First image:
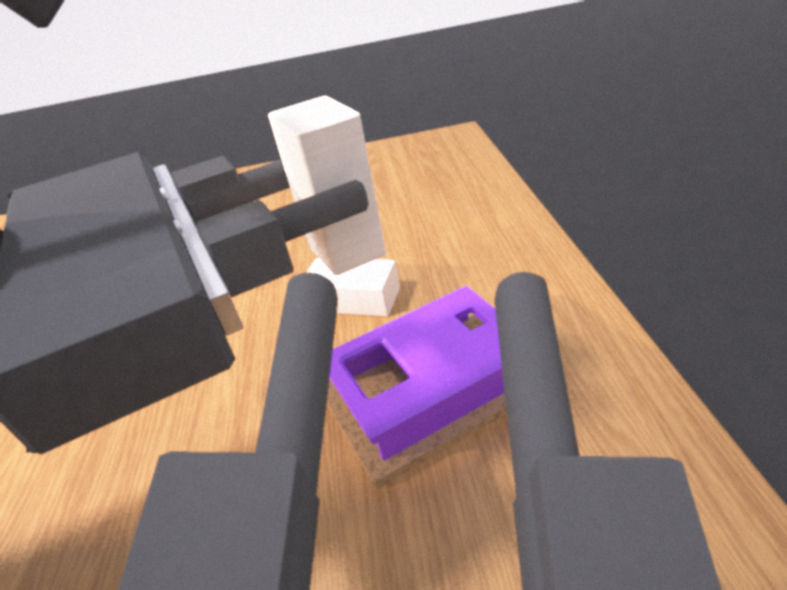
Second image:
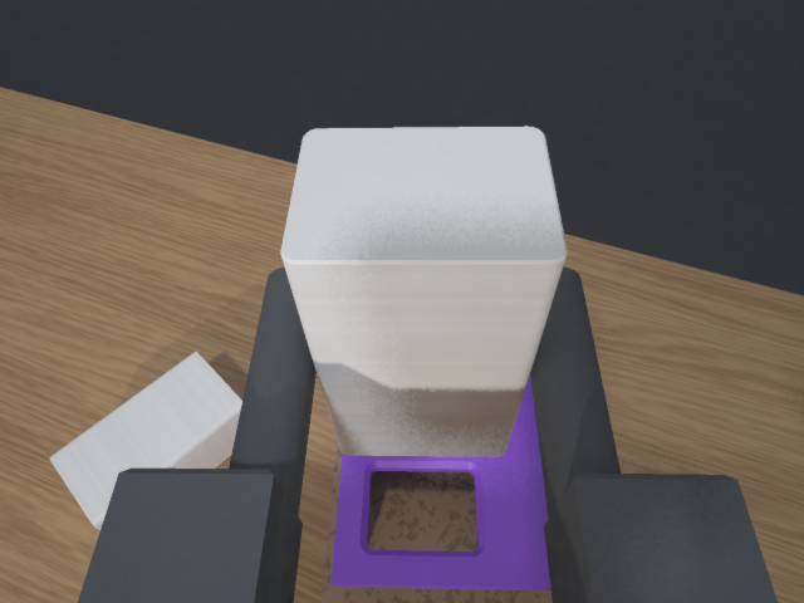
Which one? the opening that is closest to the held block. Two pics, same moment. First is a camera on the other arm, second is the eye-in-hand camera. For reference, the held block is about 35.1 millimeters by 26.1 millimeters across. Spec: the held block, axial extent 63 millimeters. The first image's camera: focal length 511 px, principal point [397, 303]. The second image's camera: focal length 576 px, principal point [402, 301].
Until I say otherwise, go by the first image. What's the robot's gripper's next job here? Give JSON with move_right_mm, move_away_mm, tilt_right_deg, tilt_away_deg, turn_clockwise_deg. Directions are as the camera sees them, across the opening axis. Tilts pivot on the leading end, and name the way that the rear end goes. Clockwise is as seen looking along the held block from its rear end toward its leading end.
{"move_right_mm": 0.0, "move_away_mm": 0.0, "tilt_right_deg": 0, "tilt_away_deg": 0, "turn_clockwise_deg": 0}
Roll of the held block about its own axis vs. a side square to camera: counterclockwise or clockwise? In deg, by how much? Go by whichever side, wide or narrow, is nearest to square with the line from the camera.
Counterclockwise, 17.0°
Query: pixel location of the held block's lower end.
[346, 249]
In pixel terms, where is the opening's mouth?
[375, 366]
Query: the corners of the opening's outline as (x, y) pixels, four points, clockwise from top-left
[340, 358], [381, 338], [411, 374], [367, 397]
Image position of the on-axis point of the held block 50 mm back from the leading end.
[320, 145]
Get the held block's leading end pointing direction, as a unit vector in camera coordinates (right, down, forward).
[0.15, 0.77, 0.62]
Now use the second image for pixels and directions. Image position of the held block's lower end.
[422, 399]
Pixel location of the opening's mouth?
[422, 506]
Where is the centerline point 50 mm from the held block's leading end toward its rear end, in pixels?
[422, 250]
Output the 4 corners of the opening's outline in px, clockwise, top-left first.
[370, 465], [474, 467], [479, 550], [365, 548]
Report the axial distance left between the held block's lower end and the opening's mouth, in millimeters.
77 mm
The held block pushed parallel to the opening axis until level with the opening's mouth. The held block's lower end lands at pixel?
[422, 506]
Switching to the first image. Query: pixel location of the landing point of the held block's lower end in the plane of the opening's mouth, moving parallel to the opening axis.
[375, 366]
